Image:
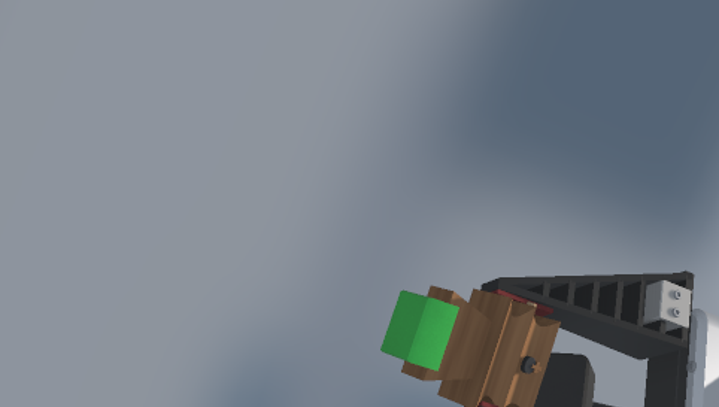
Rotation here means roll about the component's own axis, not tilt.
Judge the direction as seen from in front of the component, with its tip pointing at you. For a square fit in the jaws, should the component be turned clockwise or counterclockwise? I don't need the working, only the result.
counterclockwise
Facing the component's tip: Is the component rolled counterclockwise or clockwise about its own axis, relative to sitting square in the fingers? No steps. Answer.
clockwise
